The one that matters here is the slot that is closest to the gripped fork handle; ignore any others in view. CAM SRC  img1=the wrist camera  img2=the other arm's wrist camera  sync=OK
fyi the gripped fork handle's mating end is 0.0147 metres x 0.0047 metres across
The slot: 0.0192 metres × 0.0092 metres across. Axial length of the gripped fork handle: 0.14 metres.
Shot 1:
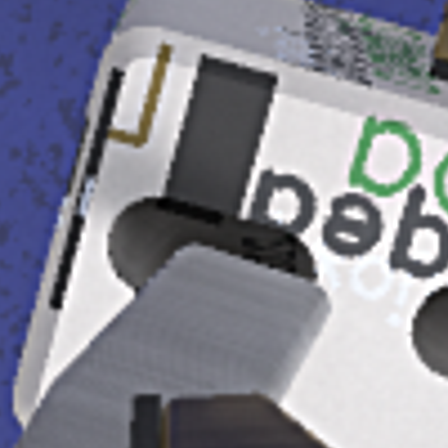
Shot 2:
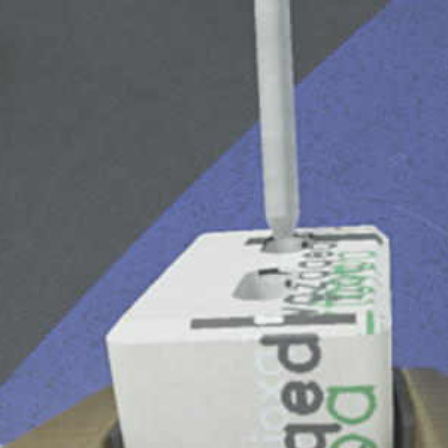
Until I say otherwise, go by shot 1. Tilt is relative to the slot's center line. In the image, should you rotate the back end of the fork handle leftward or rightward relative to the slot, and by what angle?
Rightward, 8°
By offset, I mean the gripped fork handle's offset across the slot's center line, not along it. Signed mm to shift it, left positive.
4.0 mm
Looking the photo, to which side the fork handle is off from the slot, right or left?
Right
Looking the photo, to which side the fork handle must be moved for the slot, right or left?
Left
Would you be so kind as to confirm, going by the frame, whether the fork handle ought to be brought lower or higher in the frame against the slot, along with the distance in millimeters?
Higher, 1.1 mm
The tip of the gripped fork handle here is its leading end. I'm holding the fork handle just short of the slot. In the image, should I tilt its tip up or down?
Up
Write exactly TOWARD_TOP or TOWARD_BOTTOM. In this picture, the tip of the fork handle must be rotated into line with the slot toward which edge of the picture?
TOWARD_TOP
